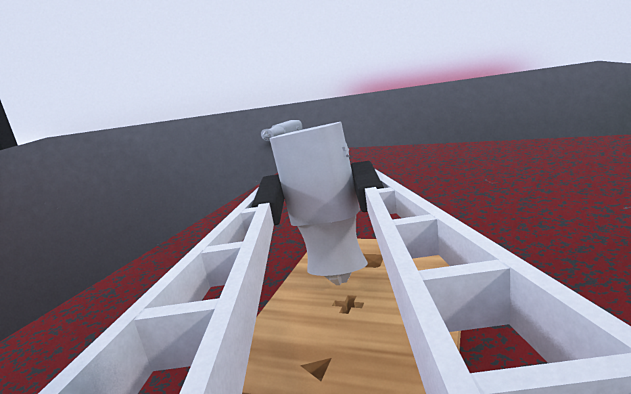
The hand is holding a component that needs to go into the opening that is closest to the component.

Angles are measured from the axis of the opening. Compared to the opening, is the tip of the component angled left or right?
Right.
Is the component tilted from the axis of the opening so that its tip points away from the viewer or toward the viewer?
toward
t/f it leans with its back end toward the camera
false
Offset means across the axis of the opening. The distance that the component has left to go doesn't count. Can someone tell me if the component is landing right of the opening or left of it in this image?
It's landing left of it.
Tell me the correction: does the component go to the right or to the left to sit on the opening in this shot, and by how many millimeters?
To the right, 1 millimeter
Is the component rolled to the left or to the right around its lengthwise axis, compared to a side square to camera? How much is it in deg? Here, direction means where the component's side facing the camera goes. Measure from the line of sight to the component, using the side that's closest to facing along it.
23° left
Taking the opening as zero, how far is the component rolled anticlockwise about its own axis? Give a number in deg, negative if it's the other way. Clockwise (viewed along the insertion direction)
0
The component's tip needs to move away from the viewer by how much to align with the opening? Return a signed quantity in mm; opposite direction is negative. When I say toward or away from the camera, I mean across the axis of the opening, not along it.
-7
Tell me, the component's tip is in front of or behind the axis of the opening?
behind
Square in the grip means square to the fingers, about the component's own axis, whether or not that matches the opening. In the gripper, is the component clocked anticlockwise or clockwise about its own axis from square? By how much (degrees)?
20° clockwise
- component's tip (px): [340, 282]
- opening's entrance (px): [348, 304]
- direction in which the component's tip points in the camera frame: [0.22, 0.95, 0.20]
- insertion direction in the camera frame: [0.15, 0.94, 0.32]
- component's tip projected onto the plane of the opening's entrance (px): [341, 292]
